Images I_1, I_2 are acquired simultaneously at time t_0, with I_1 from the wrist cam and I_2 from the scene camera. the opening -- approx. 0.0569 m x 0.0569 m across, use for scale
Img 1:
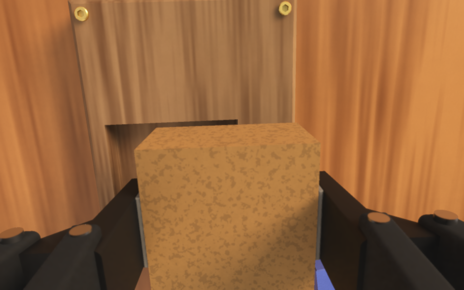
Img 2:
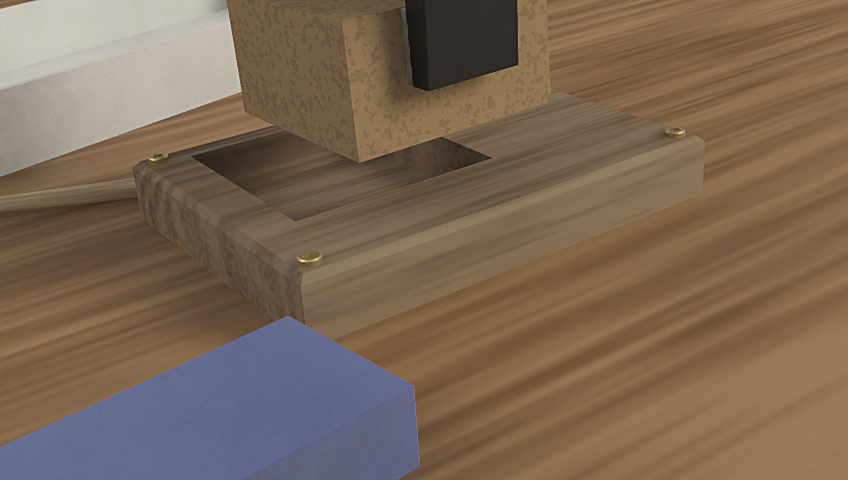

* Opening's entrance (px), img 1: (176, 184)
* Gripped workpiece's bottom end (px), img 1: (229, 190)
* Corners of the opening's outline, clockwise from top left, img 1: (104, 125), (237, 119), (241, 236), (121, 243)
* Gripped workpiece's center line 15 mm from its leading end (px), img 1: (230, 207)
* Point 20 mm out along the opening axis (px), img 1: (170, 203)
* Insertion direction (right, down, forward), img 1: [-0.05, -0.25, 0.97]
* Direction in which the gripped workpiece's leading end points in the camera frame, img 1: [-0.02, -0.27, 0.96]
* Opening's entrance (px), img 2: (337, 157)
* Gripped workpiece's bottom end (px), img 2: (393, 106)
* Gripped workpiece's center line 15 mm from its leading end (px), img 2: (387, 44)
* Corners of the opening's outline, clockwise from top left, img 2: (190, 156), (370, 106), (492, 158), (295, 221)
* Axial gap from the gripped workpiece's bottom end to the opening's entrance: 18 mm
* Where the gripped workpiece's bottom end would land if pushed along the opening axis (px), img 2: (399, 178)
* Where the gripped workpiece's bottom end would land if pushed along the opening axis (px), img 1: (227, 174)

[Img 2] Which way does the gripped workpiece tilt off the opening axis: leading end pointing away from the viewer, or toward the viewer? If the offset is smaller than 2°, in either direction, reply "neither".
neither

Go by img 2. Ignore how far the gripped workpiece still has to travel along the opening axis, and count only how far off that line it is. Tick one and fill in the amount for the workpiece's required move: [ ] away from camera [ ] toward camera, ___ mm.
Away from camera, 18 mm

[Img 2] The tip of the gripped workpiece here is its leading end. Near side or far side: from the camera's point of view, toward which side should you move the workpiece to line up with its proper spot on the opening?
Far side

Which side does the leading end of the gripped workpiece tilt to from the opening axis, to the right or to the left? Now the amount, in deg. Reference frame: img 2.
2° right

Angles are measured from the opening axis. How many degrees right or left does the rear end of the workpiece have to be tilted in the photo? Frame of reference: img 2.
2° right.

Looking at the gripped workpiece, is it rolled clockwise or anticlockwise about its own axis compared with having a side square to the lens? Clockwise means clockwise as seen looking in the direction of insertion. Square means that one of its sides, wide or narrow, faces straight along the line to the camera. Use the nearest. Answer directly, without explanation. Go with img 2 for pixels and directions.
Anticlockwise

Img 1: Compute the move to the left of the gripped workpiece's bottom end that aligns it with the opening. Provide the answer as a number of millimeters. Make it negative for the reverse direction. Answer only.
22

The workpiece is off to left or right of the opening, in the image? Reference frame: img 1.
Right

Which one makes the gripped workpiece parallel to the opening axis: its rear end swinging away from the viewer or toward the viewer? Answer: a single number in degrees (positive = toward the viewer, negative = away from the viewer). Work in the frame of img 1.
1
